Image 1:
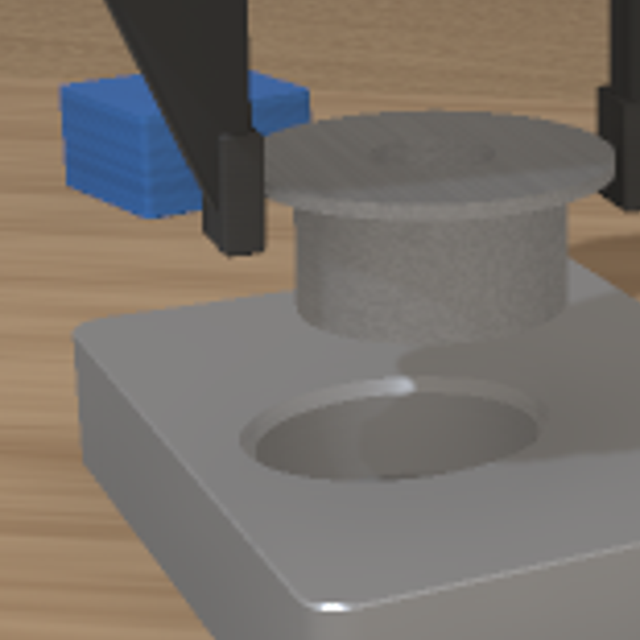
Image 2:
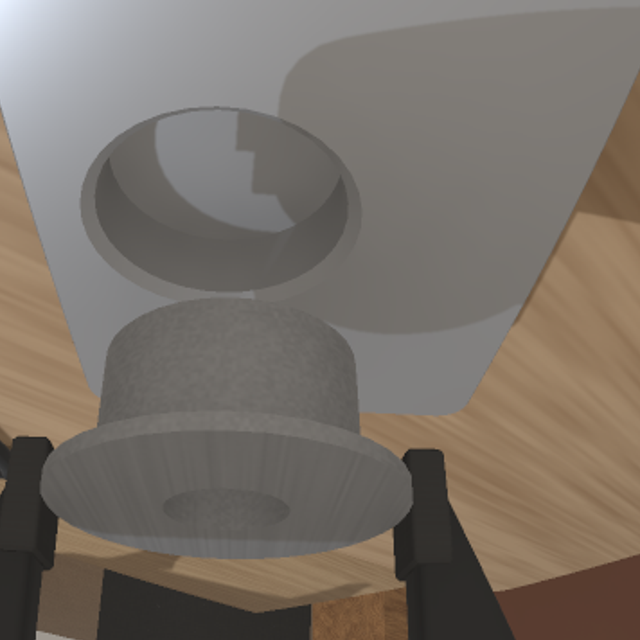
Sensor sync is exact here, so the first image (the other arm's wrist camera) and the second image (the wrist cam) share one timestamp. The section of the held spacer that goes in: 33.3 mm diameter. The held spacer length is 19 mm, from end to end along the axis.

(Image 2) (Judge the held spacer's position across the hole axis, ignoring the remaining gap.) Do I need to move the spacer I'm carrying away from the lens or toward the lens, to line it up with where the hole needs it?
I need to move it toward the lens.

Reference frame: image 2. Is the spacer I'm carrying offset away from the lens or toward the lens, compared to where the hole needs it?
It's offset away from the lens.

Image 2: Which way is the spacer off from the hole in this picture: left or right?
right

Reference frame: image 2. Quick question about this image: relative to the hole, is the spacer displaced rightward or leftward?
It's displaced rightward.

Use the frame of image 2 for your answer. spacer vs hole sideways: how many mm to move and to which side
2.8 mm, left

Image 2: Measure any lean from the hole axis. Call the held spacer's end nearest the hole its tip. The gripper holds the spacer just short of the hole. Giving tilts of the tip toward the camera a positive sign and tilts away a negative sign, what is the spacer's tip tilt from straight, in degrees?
+1.8°

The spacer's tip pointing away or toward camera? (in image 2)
toward
